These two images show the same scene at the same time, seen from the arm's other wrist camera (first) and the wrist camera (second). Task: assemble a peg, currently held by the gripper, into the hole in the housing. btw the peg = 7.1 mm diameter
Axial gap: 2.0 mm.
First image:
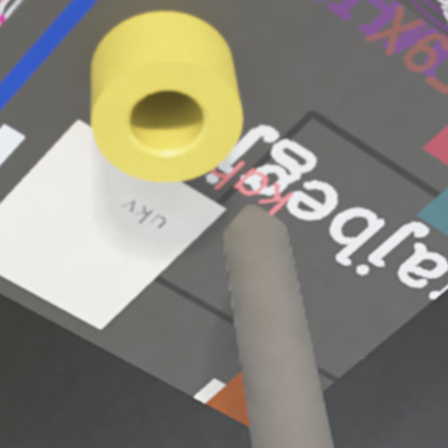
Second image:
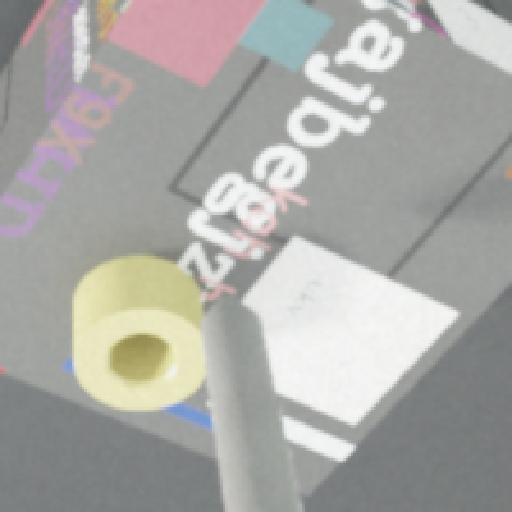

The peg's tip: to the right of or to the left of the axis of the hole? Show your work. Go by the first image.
Leading end at (250, 212), hole at (167, 123)
Gap along the axis ≈ 2.0 mm
Pushed straight in, it lands at (248, 200)
Its miss has a component of 70.5 px to the right
Scale that way ≈ 9.02 px/mm
Offset = 70.5 / 9.02 = 7.8 mm
So: Right
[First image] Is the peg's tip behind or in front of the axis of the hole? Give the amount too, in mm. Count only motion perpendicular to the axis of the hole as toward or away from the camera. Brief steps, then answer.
The first image: leading end at (250, 212), hole at (167, 123)
The second image: leading end at (226, 302), hole at (141, 360)
Let g be the gap along the axis, d the offset away from the first image's camera, and s the offset to the right in the first image
s ≈ 7.8 mm
In the first image it looks 10.6 mm out along the axis: 0.61 g + 0.79 d - 0.04 s = 10.6
In the second image it looks -5.9 mm out along the axis: 0.69 g - 0.14 d - 0.7 s = -5.9
Solving: g = 1.9 mm, d = 12.4 mm
So: Behind, 12.4 mm
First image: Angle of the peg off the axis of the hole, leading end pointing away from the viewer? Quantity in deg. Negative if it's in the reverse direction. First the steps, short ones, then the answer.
If it were straight, the peg would be seen about 42° from end-on
It's seen about 42° from end-on
Its tail end leans 42 - 42 = 0°
So: 0
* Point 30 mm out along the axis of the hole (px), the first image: (187, 332)
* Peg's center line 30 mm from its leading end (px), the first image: (290, 435)
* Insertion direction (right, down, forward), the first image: [-0.01, -0.49, 0.87]
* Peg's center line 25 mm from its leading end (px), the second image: (257, 475)
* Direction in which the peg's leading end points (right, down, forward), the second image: [-0.01, -0.49, 0.87]
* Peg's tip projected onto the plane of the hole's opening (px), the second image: (224, 290)
